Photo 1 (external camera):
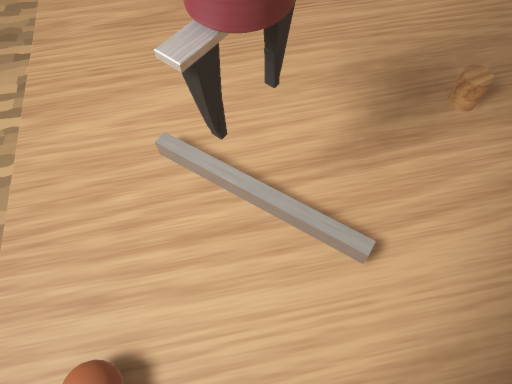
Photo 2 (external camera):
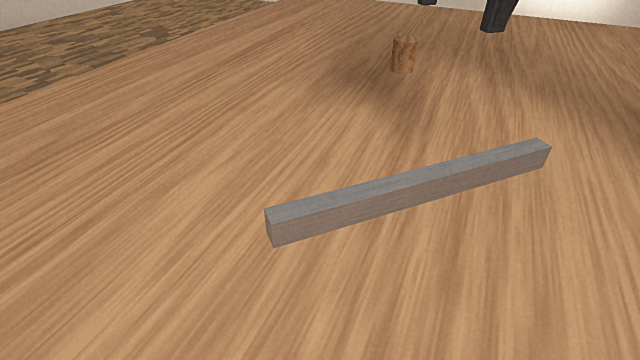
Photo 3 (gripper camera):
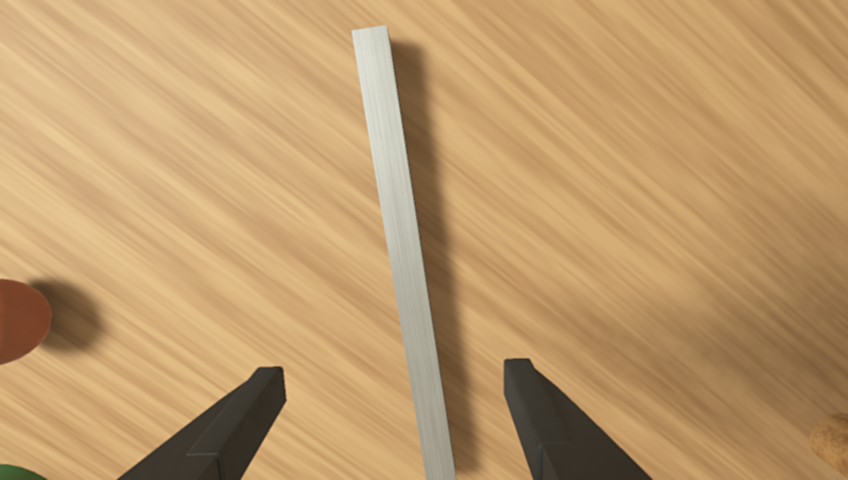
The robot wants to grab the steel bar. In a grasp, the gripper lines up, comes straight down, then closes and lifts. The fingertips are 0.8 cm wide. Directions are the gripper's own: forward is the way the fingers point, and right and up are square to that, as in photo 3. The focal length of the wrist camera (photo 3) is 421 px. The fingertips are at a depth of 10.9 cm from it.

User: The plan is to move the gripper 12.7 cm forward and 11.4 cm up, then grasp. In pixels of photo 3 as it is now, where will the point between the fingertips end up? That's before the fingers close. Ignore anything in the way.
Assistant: [401, 45]

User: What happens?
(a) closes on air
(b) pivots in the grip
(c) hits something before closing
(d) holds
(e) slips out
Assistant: b

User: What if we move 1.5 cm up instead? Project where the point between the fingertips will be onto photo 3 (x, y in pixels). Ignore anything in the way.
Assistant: [391, 324]

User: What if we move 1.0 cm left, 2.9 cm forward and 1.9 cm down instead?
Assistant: [371, 391]
